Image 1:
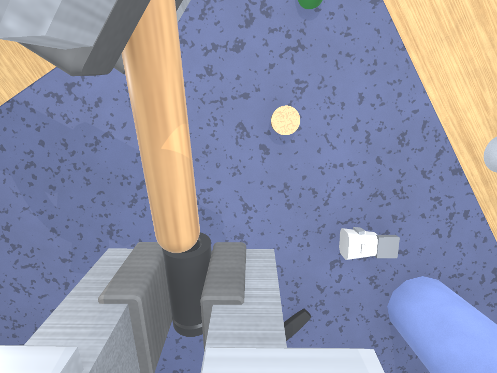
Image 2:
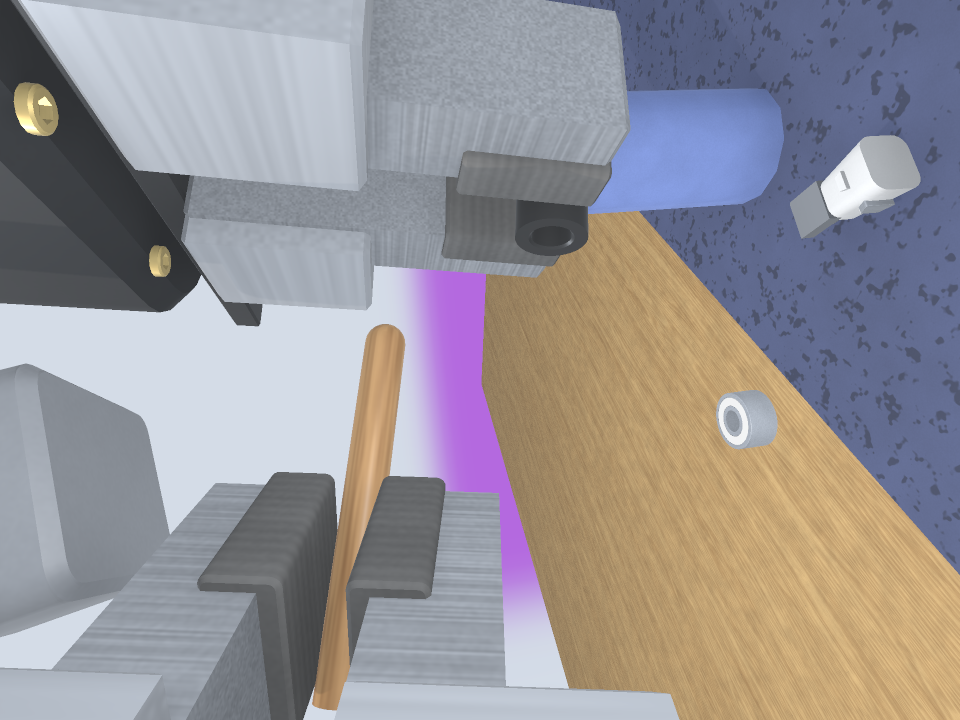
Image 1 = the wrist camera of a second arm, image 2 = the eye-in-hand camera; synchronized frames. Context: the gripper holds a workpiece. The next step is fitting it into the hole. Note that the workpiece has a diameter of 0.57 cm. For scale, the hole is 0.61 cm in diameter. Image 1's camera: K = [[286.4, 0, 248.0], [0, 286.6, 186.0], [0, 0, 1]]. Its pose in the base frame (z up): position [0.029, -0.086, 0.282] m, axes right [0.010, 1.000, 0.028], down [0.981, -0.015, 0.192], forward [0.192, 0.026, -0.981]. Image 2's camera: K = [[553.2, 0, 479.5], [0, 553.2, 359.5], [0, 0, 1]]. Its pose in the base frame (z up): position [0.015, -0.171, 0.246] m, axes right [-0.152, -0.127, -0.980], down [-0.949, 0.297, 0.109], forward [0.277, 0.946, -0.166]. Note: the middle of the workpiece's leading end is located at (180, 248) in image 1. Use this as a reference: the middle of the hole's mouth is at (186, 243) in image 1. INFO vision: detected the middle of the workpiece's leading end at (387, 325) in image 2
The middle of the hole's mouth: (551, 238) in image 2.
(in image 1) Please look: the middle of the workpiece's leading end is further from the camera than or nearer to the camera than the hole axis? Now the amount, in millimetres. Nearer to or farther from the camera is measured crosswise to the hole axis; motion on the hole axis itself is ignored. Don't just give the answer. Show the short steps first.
Image 1: tip at (180, 248), hole at (186, 243)
Image 2: tip at (387, 325), hole at (551, 238)
Let g be the gap along the axis, d the offset away from image 1's camera, and s the offset to the right in image 1
s ≈ -1.1 mm
In image 1 it looks -0.5 mm out along the axis: 0.84 g + 0.55 d + 0.01 s = -0.5
In image 2 it looks -23.4 mm across the axis (right is positive): 1.0 d - 0.01 s = -23.4
Solving: g = 14.7 mm, d = -23.4 mm
=> Nearer, 23.4 mm
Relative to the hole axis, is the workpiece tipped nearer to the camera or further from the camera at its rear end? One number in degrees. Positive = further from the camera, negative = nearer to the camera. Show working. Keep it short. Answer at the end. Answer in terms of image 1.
If it were straight, the workpiece would be seen about 56° from end-on
It's seen about 55° from end-on
Its rear end leans 56 - 55 = 1° nearer to the camera, so its tip points further from the camera
=> -1
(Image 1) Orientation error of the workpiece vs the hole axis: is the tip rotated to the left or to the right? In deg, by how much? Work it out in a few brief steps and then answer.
Tip at (180, 248)
20 mm back along its center line: (157, 92)
If it were straight, that would be at (162, 92)
The difference has a component of 5.1 px to the left
At about 9.72 px/mm, that's 5.1 / 9.72 = 0.5 mm
Its rear end leans asin(0.5 / 20) = 1° that way, so its tip points to the right
=> Right, 1 deg
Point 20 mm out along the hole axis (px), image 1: (178, 159)
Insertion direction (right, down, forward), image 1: [0.00, 0.92, 0.38]
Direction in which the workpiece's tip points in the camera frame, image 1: [0.02, 0.91, 0.41]
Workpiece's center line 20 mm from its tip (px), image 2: (369, 464)
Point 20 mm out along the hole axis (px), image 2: (550, 365)
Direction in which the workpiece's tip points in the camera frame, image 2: [0.07, -0.94, 0.33]
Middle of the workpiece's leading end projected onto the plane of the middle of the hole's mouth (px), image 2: (397, 236)
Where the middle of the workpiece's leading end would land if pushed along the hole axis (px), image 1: (189, 328)
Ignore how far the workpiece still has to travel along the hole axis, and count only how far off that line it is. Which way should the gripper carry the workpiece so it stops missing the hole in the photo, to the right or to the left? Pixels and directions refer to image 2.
It should carry it to the right.
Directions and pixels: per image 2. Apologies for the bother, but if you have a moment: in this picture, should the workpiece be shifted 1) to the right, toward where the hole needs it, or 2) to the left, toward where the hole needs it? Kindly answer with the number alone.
1
